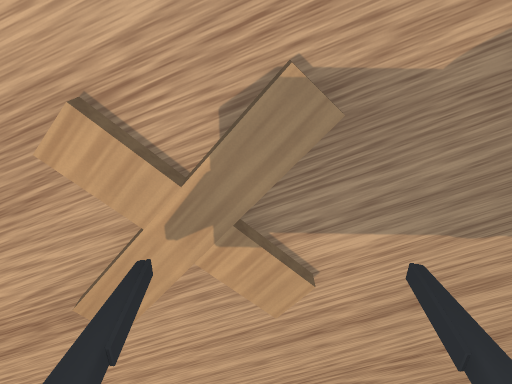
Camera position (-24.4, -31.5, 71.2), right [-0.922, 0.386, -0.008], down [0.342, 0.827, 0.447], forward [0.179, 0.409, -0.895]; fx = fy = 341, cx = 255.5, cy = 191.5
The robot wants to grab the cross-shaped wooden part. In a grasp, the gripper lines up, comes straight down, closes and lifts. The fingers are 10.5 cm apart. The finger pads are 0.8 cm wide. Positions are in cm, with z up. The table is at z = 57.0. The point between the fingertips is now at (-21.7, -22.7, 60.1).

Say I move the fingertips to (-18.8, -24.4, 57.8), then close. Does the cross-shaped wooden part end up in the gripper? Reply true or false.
true

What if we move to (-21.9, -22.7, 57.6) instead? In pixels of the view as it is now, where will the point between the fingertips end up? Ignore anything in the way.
(281, 232)

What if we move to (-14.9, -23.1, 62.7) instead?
(110, 361)

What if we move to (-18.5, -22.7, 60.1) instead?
(211, 290)
